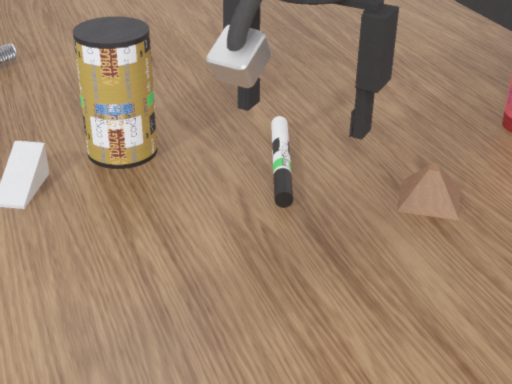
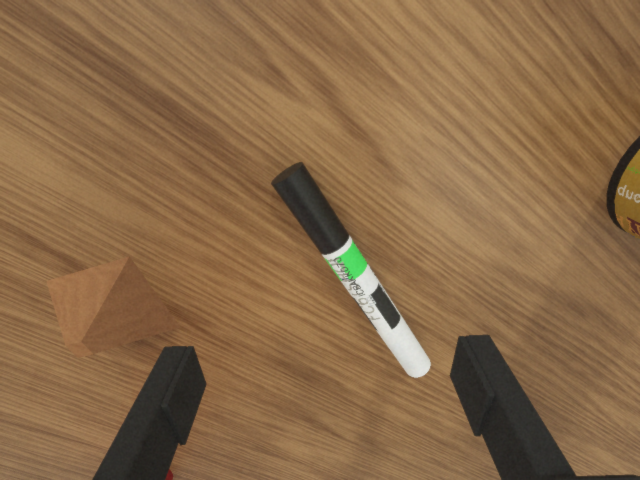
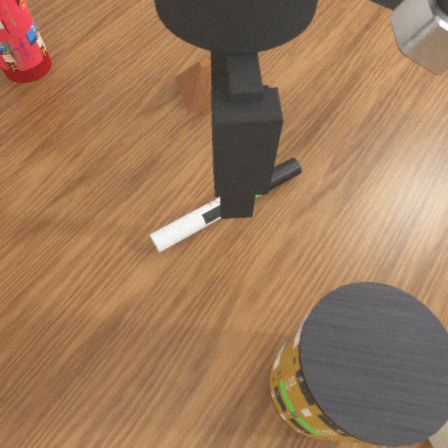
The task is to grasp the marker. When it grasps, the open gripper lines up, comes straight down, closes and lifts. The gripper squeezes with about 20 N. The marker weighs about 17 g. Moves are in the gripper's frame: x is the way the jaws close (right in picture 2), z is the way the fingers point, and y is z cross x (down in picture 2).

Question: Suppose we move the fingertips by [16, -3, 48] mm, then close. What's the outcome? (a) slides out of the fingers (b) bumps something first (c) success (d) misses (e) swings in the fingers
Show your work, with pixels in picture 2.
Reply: Open fingertips: [260, 282] and [450, 274]
Their height above the table: 7 mm
Way in: clear.
The fingers overlap it by 9 mm from their tips.
Width at the pads: 28 mm
Once gripped, the pads press on it head-on.
Weight: about 17 g
Center of mass: [363, 285], 5 mm horizontally from the middle of where it's gripped
The pads can hold that.
Answer: c

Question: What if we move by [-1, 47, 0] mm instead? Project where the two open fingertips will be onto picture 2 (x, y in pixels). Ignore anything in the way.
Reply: [221, 434] and [434, 428]
